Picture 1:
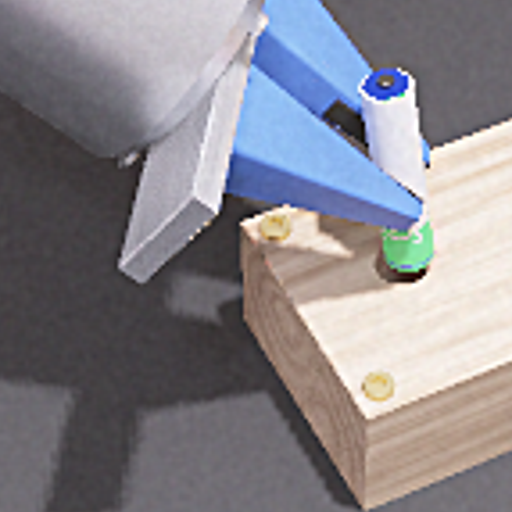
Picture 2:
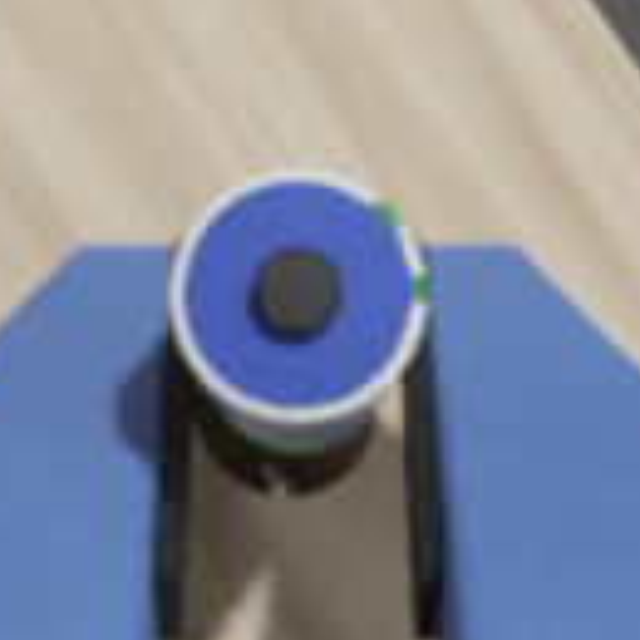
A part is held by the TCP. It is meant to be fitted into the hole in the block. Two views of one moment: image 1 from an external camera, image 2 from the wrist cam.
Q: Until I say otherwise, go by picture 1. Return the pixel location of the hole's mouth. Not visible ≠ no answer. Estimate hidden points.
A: (401, 264)
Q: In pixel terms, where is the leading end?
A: (410, 255)
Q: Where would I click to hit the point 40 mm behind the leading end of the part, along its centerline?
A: (388, 100)
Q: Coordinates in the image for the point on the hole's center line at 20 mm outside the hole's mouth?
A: (404, 200)
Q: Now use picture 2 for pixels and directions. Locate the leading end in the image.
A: (297, 366)
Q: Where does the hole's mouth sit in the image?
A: (286, 405)
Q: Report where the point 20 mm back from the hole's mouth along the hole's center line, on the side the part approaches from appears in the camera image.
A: (341, 330)
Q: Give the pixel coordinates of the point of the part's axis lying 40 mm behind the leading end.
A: (297, 303)
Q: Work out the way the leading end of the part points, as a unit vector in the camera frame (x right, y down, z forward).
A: [0.00, 0.09, 1.00]
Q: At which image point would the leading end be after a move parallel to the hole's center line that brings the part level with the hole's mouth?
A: (289, 377)
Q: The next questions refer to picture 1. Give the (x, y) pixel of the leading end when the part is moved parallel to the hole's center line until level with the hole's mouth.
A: (409, 265)
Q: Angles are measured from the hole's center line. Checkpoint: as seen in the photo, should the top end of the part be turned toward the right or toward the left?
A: right
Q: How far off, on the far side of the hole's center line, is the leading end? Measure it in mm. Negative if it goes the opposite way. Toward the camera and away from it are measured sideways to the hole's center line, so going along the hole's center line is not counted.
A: 0
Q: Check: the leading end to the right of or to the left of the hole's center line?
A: Right
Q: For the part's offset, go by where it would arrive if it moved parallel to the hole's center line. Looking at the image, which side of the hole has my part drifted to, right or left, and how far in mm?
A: Right, 2 mm
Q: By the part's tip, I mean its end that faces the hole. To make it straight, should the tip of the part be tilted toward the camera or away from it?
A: The tip should be tilted 9° away from the camera.
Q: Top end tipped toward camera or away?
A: away
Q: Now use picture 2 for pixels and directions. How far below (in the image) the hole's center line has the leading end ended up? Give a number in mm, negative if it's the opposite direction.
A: -2
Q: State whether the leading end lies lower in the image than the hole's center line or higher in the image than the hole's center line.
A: Higher
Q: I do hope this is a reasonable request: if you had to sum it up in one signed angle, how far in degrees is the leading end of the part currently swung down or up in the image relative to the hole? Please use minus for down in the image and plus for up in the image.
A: +9°
